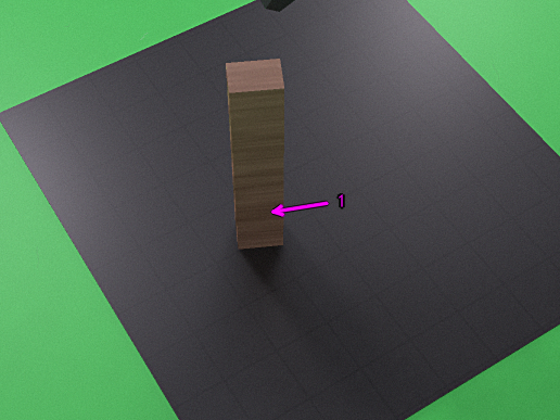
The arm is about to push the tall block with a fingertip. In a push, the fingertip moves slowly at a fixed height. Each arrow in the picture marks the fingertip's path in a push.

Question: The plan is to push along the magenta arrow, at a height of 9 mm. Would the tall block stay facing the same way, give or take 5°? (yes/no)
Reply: no
